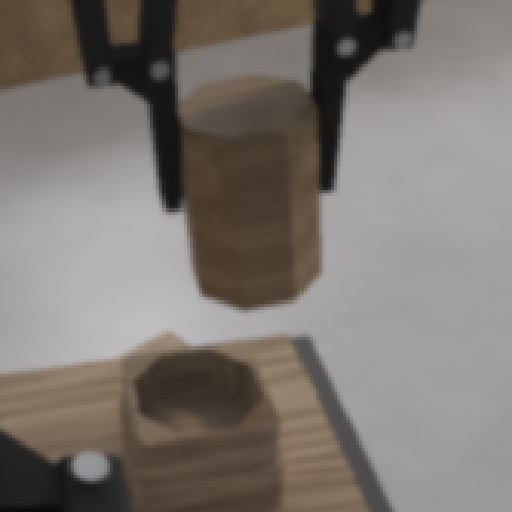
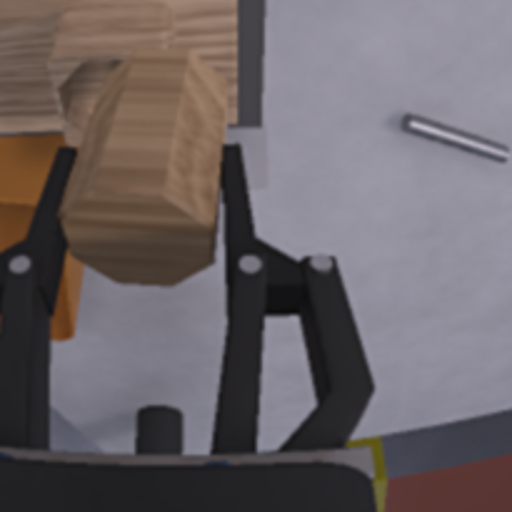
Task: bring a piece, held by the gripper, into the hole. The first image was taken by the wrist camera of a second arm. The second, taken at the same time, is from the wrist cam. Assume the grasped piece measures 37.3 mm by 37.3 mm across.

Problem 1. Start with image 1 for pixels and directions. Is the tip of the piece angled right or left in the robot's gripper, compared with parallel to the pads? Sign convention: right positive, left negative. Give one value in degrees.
5
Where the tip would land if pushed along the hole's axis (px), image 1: (254,337)
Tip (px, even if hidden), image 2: (167,97)
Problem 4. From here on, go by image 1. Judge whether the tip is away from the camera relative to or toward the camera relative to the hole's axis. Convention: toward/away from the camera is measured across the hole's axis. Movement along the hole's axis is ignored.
Away
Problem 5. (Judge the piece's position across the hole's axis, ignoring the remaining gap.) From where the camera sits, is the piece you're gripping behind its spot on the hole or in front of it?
Behind
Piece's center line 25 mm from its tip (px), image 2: (155,151)
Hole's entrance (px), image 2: (111,103)
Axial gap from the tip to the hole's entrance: 25.3 mm
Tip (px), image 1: (255,273)
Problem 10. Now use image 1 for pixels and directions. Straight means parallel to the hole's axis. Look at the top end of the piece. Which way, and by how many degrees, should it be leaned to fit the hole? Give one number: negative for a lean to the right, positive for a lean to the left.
-5°
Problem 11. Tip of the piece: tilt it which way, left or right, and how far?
5° to the left
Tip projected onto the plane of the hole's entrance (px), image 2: (171,52)
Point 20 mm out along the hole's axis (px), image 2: (104,139)
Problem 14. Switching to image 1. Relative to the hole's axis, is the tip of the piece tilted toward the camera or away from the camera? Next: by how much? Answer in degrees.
Away, 1°
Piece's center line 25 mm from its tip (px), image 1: (250,205)
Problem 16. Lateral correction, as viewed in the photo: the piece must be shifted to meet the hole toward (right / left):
Left
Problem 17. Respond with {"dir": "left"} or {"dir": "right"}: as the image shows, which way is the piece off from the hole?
{"dir": "right"}
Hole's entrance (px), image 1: (197,389)
